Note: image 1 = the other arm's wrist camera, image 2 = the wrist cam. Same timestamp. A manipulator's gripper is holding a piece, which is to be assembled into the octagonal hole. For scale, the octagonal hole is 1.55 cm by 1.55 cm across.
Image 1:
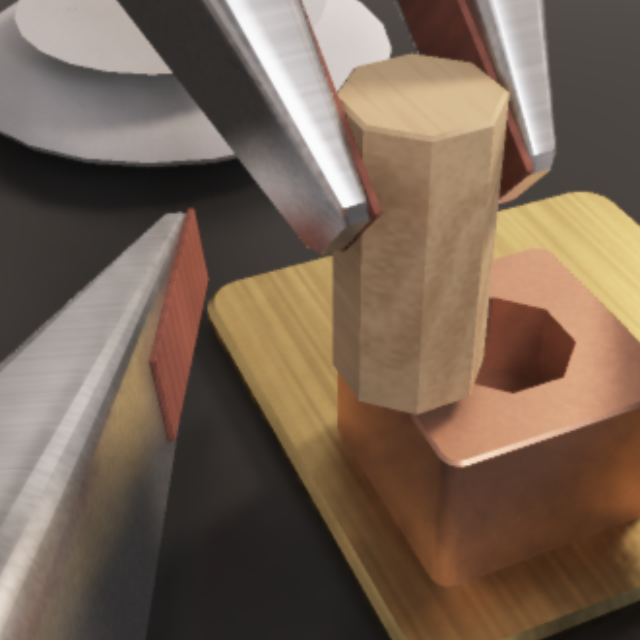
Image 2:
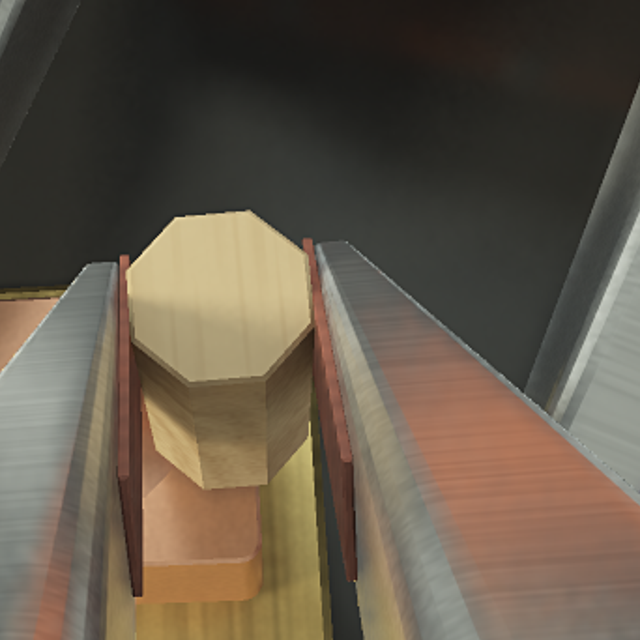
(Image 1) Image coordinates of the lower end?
[408, 364]
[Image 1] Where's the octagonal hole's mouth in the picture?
[502, 342]
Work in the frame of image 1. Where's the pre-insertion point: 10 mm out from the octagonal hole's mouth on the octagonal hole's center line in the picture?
[510, 272]
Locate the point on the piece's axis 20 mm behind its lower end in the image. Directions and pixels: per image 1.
[415, 214]
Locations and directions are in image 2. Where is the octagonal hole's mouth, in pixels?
[111, 425]
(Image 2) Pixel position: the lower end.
[229, 415]
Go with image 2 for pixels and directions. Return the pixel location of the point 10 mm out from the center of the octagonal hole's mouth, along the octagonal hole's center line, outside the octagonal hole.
[102, 396]
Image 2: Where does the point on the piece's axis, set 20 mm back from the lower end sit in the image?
[224, 350]
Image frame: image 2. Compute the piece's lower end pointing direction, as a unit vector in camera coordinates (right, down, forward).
[0.11, 0.32, 0.94]
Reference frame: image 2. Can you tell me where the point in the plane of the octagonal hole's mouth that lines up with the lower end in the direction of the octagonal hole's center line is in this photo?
[229, 418]
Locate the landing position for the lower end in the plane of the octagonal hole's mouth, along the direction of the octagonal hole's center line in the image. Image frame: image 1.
[407, 372]
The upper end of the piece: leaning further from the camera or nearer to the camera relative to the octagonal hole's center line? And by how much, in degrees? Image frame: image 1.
0°
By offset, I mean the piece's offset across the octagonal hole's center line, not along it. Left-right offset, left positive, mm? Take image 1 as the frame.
10.2 mm
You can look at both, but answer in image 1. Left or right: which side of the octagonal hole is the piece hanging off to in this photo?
left
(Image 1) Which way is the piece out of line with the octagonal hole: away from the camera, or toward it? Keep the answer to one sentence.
It is out of line toward the camera.
